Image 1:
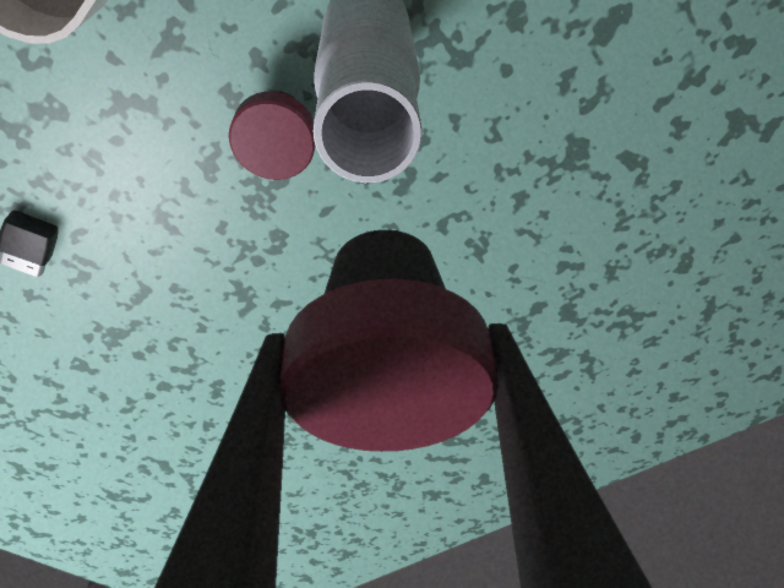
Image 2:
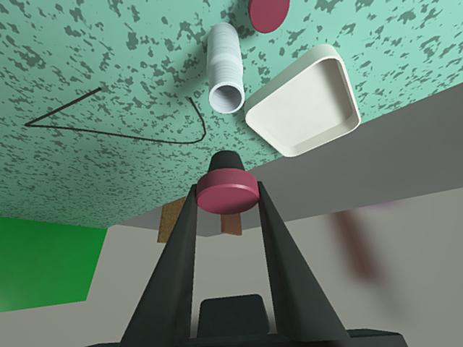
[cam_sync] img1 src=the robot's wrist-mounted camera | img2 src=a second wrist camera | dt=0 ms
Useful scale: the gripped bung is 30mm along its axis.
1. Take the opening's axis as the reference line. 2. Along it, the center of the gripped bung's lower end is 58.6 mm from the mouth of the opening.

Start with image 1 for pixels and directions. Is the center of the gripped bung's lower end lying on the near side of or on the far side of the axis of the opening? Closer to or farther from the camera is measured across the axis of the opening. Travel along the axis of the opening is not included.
near side
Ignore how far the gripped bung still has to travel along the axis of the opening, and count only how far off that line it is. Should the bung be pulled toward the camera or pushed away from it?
pushed
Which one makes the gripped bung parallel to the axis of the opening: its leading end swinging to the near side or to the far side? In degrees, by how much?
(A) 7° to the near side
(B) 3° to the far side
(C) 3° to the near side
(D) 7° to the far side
D
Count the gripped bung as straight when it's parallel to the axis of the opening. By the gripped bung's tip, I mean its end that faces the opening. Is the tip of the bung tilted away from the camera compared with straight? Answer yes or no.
no
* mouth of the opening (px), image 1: x=367, y=135
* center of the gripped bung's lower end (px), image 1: x=384, y=267
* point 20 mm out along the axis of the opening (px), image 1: x=368, y=171
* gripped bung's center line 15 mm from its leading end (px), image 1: x=386, y=328
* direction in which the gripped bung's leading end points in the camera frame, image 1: [-0.04, -0.73, 0.68]
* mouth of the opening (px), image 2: x=226, y=99
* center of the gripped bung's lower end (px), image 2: x=225, y=160
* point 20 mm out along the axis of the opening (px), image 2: x=227, y=116
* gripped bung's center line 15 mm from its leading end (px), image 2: x=226, y=180
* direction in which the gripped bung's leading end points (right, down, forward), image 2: [-0.04, -0.80, 0.60]
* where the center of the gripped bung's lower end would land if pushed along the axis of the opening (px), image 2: x=223, y=100
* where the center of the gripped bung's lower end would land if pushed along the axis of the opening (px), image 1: x=378, y=132
